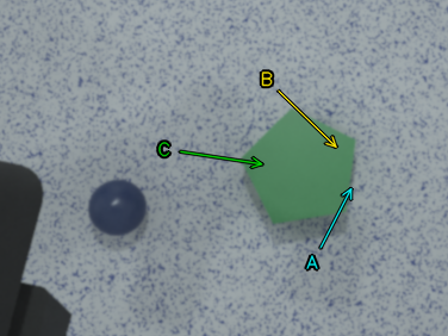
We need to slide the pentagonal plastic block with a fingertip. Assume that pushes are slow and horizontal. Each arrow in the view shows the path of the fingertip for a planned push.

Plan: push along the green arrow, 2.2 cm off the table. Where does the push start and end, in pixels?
From (180, 151) to (261, 164)

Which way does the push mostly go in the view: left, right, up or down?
right

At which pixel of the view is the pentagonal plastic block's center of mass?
(301, 169)

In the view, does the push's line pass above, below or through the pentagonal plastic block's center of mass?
Through it

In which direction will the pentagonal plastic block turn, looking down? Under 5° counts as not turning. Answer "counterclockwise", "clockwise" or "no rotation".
no rotation
